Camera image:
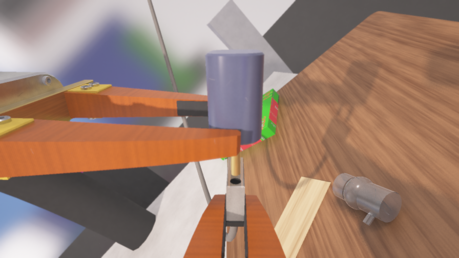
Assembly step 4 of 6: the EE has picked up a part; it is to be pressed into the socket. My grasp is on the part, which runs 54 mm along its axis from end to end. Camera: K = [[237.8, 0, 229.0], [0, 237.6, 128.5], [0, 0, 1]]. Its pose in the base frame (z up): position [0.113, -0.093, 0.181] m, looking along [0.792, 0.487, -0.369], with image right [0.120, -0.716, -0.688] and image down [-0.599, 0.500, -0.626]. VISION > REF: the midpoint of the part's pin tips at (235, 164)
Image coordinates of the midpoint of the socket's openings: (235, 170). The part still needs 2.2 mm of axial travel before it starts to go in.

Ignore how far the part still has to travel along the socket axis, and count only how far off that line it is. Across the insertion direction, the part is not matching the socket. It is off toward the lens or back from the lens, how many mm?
Back from the lens, 2.2 mm.
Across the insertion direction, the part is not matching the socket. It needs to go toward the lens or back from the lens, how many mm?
Toward the lens, 2.2 mm.
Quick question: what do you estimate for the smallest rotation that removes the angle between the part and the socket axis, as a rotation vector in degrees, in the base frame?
[1, 0, -1]
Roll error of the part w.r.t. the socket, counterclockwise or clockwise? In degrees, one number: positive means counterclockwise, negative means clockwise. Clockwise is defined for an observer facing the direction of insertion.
0.0
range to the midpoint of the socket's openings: 12.0 cm
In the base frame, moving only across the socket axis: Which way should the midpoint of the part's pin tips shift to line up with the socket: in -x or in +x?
-x
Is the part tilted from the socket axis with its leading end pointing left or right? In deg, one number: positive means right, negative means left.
0.9
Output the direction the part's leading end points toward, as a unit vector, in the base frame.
[-0.28, 0.63, -0.73]
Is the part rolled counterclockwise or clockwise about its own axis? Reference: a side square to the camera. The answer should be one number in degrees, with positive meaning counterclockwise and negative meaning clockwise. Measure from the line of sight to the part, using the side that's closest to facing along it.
-0.5
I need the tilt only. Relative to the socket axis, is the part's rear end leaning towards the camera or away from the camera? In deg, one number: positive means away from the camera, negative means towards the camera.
1.0
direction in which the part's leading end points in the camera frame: [0.02, 0.93, 0.35]
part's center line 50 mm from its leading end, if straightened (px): (236, 61)
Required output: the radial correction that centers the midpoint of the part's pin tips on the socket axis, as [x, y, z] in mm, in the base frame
[-2.1, -0.5, 0.3]
